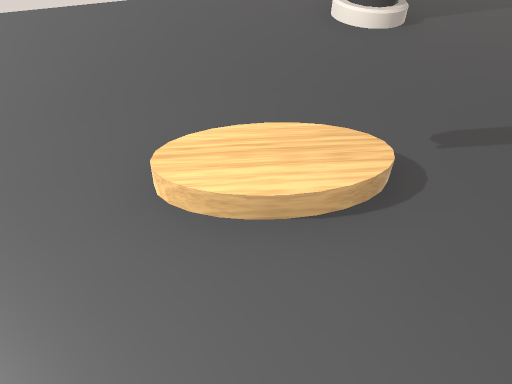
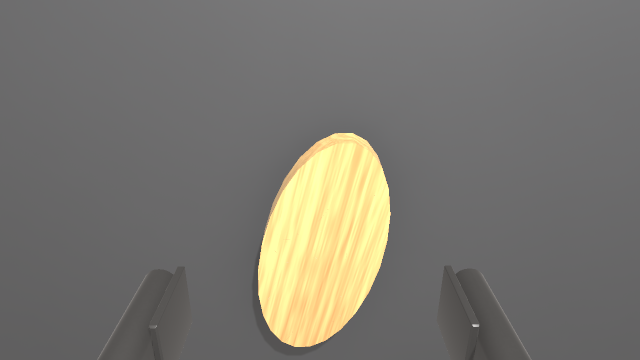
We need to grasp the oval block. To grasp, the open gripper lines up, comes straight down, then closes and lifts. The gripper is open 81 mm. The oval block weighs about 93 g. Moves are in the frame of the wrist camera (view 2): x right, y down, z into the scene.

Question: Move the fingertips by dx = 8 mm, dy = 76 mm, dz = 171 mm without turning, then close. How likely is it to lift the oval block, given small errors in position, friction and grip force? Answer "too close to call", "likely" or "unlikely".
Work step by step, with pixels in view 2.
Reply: Open fingertips: (271, 339) and (385, 338)
Their height above the table: 4 mm
Way in: clear.
The fingers overlap it by 14 mm from their tips.
They only catch its edge, so the first finger pushes it aside.
Answer: unlikely

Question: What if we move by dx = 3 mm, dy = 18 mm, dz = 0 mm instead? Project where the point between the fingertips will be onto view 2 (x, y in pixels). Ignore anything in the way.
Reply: (324, 350)

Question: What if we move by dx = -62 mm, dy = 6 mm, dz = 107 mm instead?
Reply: (206, 255)

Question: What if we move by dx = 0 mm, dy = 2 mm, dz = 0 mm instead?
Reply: (313, 301)

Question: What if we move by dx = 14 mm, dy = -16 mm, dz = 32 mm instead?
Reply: (352, 231)

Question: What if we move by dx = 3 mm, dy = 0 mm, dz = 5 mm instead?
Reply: (322, 290)

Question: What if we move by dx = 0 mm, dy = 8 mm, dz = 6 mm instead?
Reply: (315, 312)

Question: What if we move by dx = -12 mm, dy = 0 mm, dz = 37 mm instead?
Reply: (285, 270)

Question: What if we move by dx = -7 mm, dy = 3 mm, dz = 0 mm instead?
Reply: (294, 303)
